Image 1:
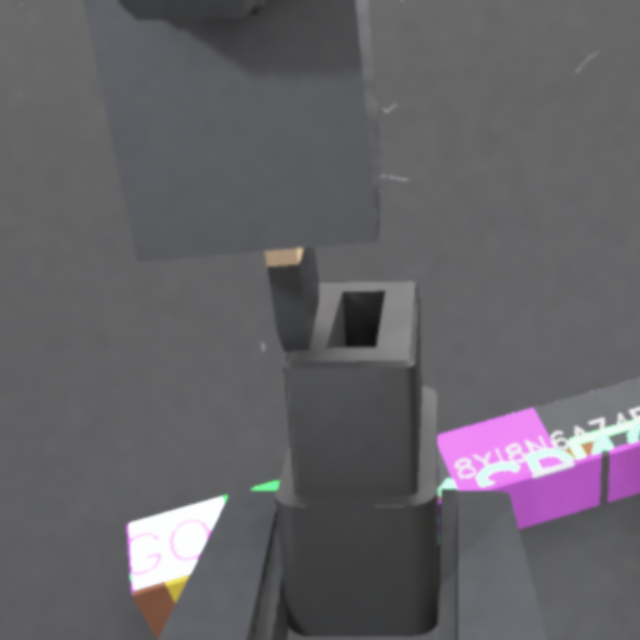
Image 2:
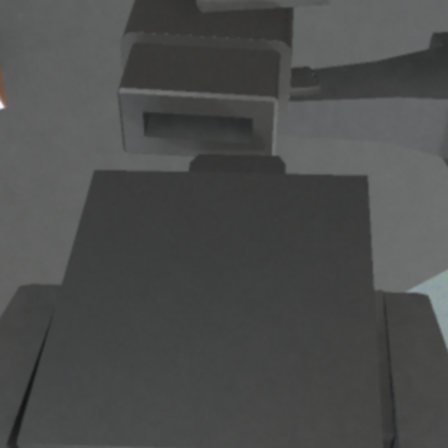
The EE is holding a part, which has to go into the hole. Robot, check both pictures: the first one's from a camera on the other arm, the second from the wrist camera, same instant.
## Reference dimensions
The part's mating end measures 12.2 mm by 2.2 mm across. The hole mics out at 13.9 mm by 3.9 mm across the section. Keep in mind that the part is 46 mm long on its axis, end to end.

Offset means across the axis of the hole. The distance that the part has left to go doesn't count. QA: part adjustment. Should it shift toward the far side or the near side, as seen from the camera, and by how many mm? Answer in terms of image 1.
Far side, 5 mm
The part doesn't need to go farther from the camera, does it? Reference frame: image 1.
Yes, it does.
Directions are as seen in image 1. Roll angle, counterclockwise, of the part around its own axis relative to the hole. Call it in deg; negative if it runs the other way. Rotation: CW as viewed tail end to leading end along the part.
3
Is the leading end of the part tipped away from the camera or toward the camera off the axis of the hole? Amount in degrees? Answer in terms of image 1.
0 deg
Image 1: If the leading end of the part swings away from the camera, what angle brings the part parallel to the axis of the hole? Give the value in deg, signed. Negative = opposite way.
0
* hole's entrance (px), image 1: [358, 317]
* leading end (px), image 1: [302, 326]
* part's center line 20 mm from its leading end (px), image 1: [265, 54]
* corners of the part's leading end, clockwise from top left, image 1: [296, 306], [318, 304], [309, 349], [284, 351]
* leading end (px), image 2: [239, 160]
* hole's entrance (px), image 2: [198, 127]
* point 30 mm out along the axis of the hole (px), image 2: [167, 301]
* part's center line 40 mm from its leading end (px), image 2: [210, 431]
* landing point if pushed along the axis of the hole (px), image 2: [239, 154]
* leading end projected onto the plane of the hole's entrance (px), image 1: [303, 341]
